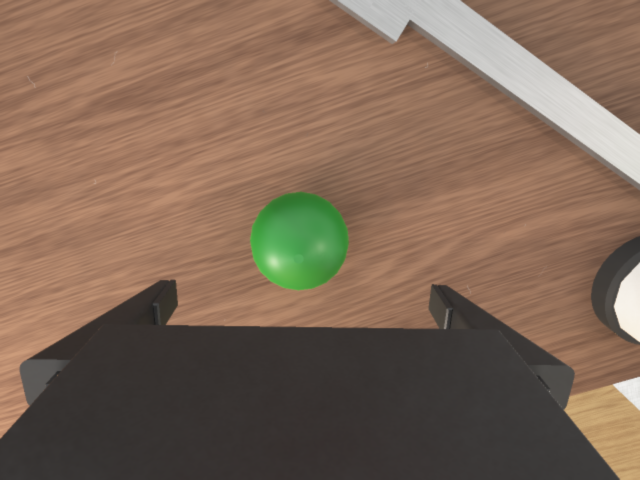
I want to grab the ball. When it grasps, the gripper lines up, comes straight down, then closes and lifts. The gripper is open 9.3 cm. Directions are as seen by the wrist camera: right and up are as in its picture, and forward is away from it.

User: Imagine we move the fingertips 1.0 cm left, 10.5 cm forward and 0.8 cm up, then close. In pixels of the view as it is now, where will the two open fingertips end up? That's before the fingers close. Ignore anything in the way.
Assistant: (218, 257) and (369, 260)

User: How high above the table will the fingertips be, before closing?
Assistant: 5.9 cm

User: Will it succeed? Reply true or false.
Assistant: false

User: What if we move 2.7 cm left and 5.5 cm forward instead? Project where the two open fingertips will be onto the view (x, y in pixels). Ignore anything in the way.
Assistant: (159, 278) and (347, 281)

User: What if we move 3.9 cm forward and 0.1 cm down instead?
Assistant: (206, 285) and (407, 288)
